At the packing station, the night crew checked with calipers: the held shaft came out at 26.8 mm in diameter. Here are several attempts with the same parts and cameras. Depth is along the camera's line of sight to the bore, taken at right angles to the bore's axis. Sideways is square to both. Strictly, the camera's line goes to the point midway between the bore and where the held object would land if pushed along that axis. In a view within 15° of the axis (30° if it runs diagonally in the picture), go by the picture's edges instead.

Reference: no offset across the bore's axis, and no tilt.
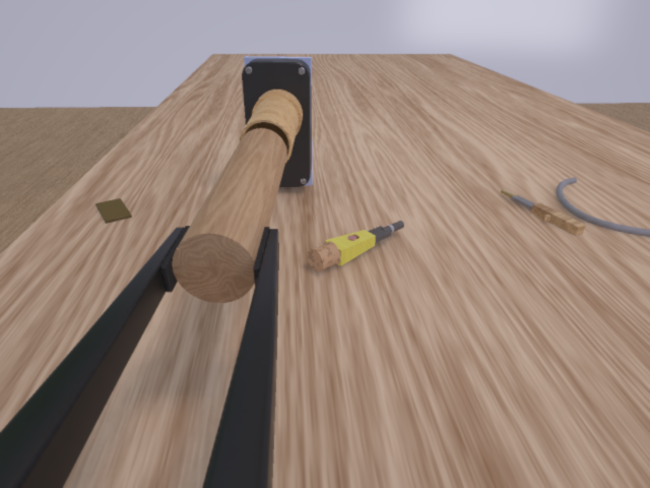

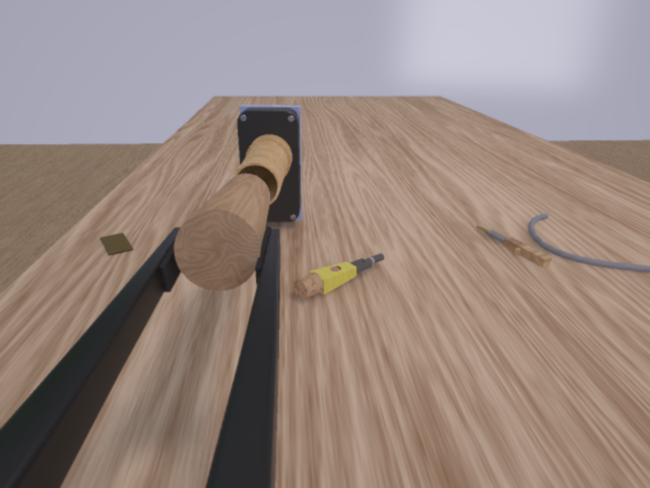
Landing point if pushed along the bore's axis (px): [254, 181]
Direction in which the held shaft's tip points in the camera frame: [-0.09, -0.25, 0.96]
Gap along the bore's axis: 30 mm

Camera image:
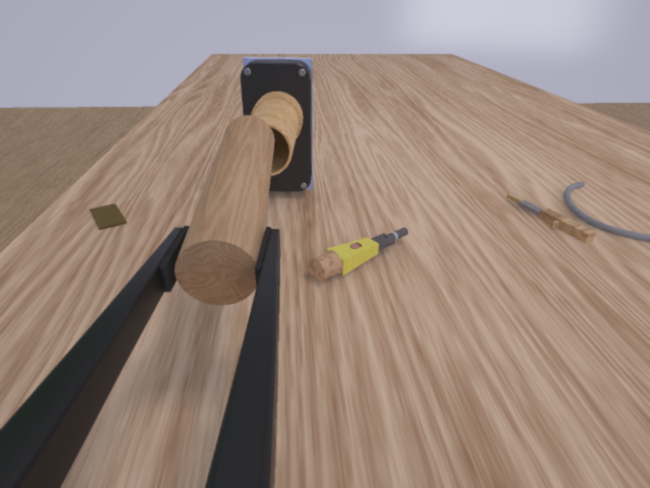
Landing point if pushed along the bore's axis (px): [250, 139]
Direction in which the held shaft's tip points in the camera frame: [-0.05, -0.57, 0.82]
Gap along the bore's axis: 1 mm

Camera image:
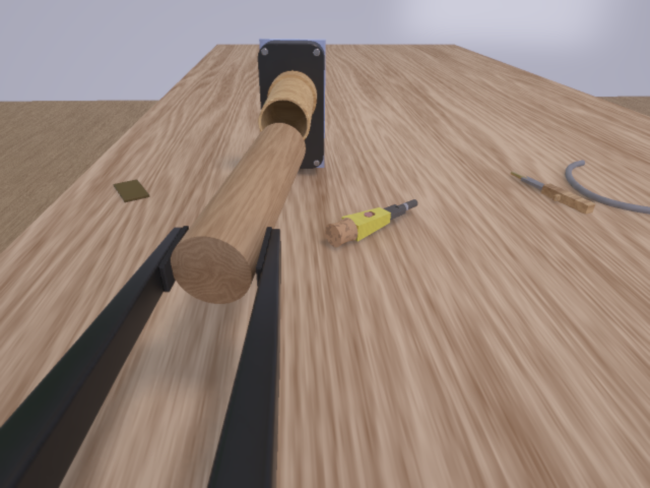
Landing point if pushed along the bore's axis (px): [285, 134]
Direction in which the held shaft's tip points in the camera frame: [0.11, -0.53, 0.84]
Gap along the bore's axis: 24 mm
